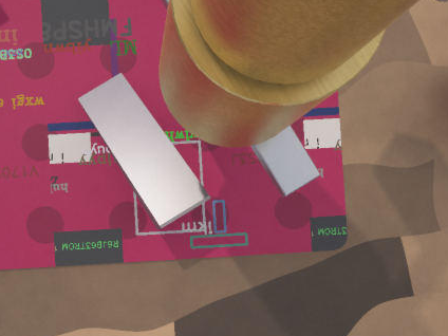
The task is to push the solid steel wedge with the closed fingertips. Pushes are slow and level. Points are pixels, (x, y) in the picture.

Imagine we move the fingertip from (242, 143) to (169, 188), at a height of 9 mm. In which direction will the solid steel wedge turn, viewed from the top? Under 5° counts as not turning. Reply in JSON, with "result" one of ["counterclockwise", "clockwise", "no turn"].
{"result": "clockwise"}
